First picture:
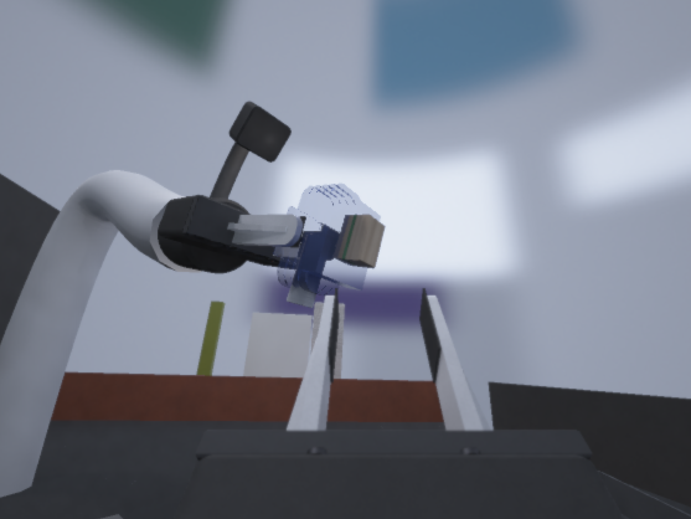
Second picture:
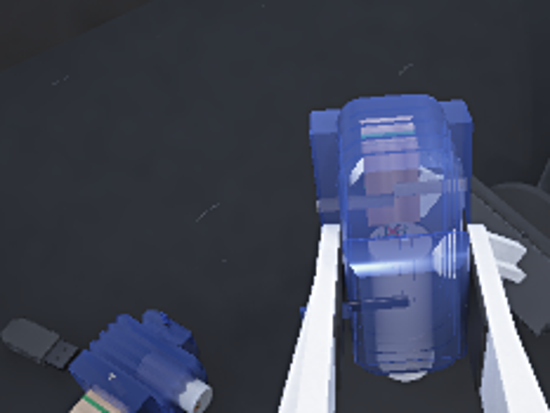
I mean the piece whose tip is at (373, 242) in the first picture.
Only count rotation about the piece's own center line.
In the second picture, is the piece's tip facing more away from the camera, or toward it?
Away
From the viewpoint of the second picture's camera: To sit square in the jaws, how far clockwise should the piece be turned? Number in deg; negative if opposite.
3
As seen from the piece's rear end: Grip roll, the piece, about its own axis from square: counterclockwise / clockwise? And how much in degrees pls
3 degrees counterclockwise
